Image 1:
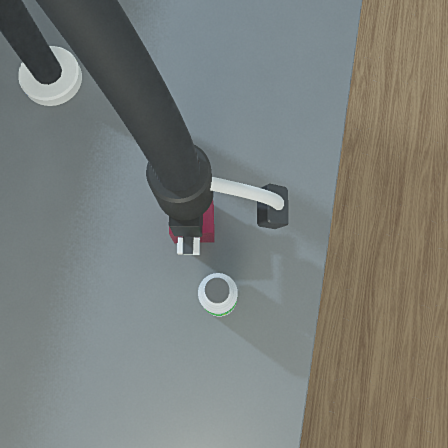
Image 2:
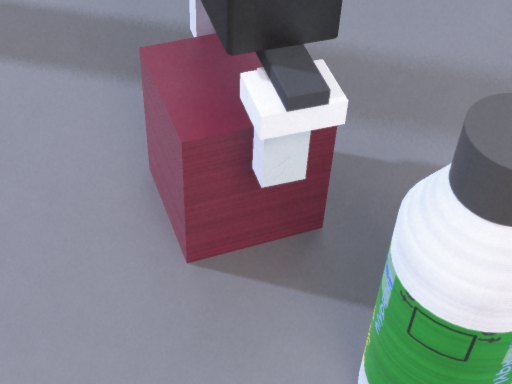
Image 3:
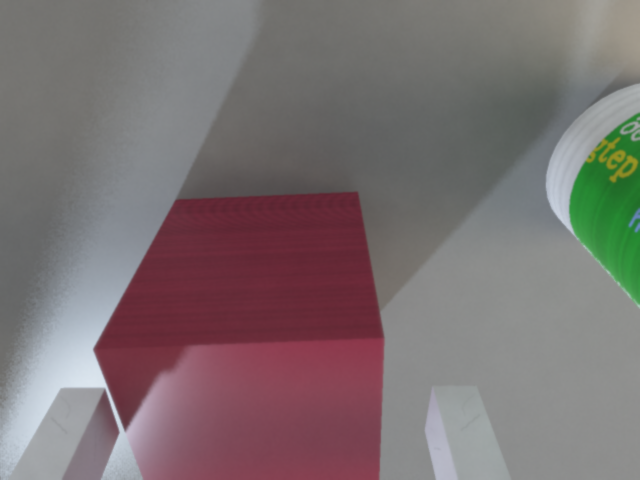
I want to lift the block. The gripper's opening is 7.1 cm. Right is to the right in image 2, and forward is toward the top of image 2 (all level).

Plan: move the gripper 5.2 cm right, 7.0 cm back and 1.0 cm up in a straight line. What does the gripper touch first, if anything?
The block
